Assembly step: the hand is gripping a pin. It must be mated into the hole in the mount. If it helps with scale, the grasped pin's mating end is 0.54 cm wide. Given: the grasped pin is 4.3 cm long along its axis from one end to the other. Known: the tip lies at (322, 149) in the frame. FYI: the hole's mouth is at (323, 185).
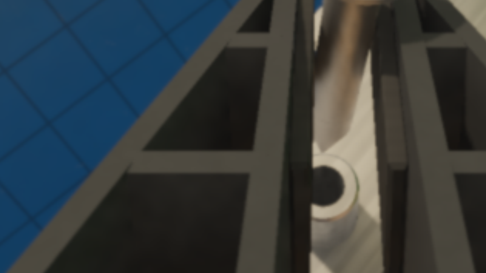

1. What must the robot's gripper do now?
Swing the pin's rear end 5 degrees left, pivoting on its tip. Then push it straight in.
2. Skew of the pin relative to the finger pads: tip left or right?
left
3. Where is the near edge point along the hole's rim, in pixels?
(323, 207)
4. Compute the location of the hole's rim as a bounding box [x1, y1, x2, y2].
[301, 165, 345, 207]
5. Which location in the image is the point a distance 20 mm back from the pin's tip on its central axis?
(338, 69)
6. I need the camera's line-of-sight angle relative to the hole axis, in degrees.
23
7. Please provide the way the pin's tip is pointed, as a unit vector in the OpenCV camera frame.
[-0.09, 0.61, 0.79]
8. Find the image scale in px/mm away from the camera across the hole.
7.3
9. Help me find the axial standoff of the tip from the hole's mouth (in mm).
10.7
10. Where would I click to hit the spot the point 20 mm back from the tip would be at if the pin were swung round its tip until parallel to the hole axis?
(321, 68)
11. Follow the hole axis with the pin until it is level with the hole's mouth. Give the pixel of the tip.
(323, 184)
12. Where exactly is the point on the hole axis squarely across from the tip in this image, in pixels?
(322, 151)
